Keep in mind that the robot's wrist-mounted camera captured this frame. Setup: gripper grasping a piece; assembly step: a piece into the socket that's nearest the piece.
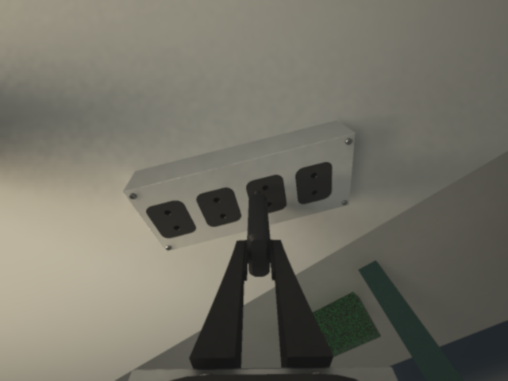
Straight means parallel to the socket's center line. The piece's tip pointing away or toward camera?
away

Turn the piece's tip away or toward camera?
toward

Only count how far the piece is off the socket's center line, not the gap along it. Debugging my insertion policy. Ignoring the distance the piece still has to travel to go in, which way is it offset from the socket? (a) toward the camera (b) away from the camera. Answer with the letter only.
a

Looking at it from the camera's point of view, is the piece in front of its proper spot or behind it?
front

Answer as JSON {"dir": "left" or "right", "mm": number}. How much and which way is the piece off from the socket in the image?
{"dir": "left", "mm": 9}

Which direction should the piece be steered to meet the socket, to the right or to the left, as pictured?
It should be steered to the right.

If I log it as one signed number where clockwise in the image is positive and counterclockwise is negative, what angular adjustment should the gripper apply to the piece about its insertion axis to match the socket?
-10.4°

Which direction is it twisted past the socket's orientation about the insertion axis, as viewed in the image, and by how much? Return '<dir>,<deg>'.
clockwise,10.4

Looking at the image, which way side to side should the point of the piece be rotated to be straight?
Left

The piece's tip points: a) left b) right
b
